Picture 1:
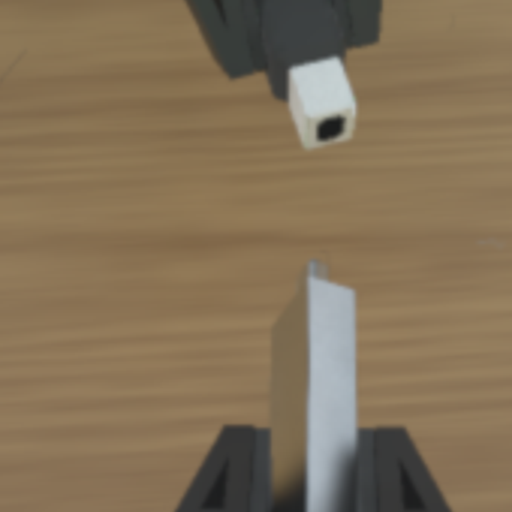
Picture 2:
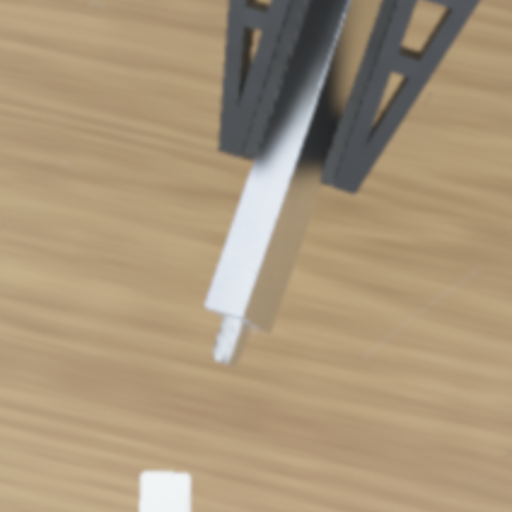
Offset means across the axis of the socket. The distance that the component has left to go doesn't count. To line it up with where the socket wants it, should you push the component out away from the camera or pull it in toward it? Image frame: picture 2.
Pull in
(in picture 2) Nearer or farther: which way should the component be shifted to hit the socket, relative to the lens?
Nearer
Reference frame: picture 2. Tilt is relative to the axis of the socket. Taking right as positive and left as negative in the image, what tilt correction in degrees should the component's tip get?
18°
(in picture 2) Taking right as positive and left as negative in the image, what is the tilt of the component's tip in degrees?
-18°
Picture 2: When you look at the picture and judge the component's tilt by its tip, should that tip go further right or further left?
The tip should go further right.
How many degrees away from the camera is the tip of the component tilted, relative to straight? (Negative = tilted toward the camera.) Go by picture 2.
13°
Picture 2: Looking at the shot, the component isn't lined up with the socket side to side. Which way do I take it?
Left
